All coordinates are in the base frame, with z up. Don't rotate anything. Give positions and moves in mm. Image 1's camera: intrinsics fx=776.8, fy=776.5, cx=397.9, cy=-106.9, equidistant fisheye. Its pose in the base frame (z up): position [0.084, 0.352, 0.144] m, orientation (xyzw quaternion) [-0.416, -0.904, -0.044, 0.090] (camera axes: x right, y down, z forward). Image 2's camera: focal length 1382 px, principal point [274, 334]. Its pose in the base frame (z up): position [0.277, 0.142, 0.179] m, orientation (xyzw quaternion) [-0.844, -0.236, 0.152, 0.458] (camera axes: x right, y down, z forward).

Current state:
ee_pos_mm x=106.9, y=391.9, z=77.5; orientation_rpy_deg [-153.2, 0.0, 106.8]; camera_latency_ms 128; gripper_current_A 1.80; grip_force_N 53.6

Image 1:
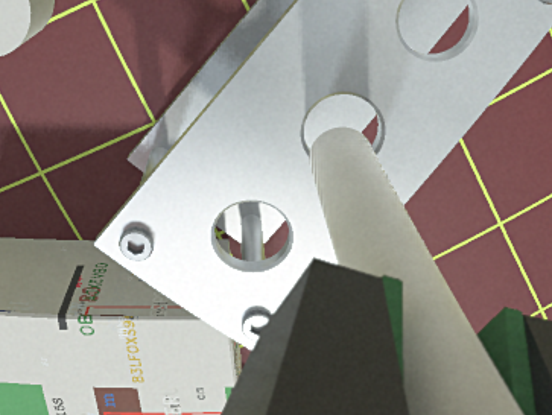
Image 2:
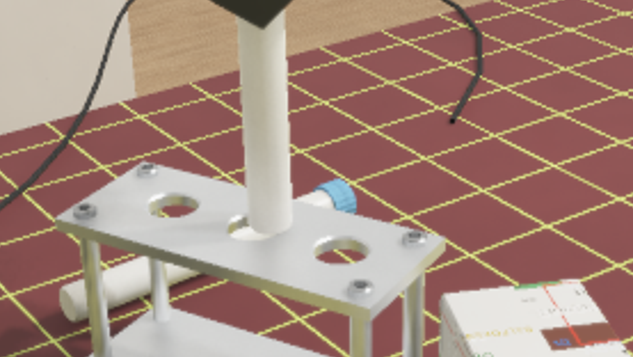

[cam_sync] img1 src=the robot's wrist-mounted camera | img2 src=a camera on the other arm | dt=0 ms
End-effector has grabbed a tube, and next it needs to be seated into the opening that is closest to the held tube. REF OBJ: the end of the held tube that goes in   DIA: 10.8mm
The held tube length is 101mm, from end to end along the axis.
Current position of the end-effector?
x=106.9, y=391.9, z=77.5
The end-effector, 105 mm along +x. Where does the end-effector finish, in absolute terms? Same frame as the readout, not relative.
x=211.9, y=391.9, z=77.5
